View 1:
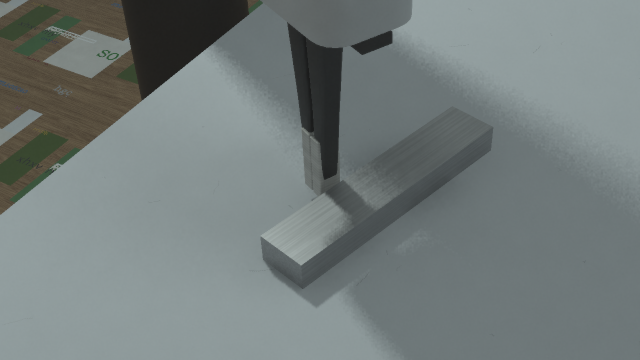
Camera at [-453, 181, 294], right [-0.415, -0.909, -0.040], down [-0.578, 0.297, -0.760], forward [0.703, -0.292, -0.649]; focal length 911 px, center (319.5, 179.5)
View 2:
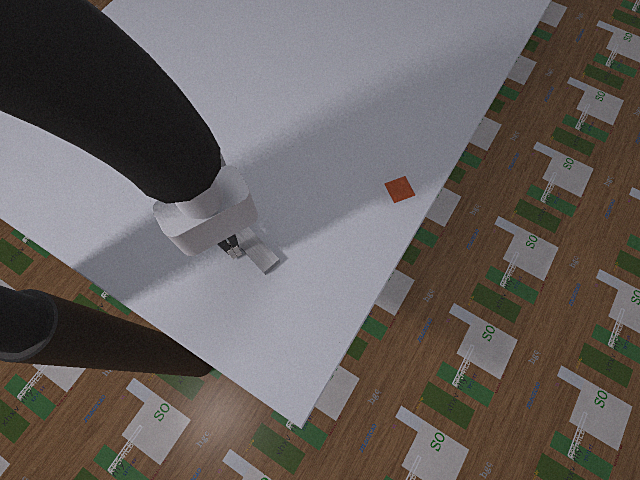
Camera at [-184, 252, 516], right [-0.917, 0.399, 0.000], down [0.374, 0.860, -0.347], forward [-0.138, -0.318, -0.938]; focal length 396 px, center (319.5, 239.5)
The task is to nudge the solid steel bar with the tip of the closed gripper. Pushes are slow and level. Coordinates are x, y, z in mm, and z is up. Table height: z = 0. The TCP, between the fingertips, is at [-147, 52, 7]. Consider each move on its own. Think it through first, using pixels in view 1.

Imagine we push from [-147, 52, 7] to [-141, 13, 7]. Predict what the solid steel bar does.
Center of mass: [383, 189]
Path: [322, 186] to [389, 156]
Looking along the push, its line passes 20 mm left of the center of mass.
The fingertip meets that side 79° from head-on, so it slides along it, and the force ends up near the center of mass.
Answer: It slides along with almost no turn.

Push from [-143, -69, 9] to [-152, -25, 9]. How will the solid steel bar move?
Center of mass: [383, 189]
Path: [530, 109] to [467, 142]
Looking along the push, its line passes 1 mm right of the center of mass.
That leaves almost no lever to turn it.
Answer: It slides along with almost no turn.

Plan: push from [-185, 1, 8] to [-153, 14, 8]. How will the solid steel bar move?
Center of mass: [383, 189]
Path: [456, 199] to [399, 169]
Looking along the push, its line passes 16 mm right of the center of mass.
Pushing on the right turns it counterclockwise.
Answer: It slides, and turns counterclockwise by about 20° (seen from above).

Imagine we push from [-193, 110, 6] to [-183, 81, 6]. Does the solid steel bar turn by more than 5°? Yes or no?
Center of mass: [383, 189]
Path: [245, 291] to [298, 253]
The line of the push goes through the center of mass.
That leaves almost no lever to turn it.
Answer: No
